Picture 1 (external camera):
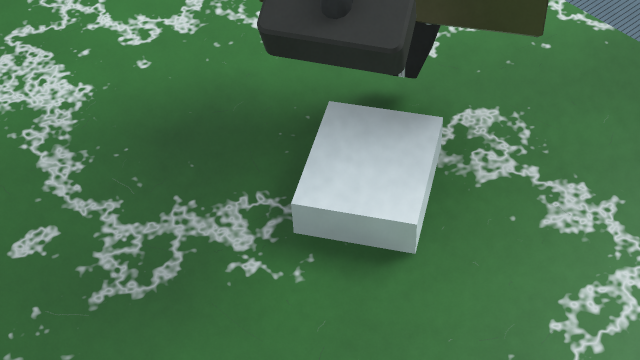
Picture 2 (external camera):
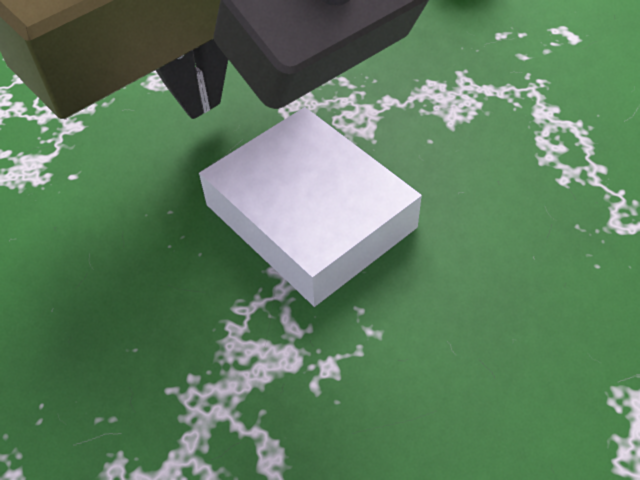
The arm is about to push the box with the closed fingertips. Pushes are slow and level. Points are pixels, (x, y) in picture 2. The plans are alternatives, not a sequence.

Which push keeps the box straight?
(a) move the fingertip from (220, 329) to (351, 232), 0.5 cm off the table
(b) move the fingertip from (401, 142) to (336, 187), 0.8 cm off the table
(b)

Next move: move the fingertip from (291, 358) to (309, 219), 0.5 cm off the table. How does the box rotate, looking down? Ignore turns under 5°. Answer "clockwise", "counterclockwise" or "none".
counterclockwise

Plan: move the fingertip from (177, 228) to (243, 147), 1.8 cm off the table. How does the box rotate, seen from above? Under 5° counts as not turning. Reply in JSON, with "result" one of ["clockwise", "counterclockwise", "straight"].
{"result": "clockwise"}

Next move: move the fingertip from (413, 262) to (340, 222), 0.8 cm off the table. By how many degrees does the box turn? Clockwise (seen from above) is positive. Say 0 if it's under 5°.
0

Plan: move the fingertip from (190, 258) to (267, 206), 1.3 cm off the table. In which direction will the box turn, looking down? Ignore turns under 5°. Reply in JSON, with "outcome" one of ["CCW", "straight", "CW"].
{"outcome": "CW"}

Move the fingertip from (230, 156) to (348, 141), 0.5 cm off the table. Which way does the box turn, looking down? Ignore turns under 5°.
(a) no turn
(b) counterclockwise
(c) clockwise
c
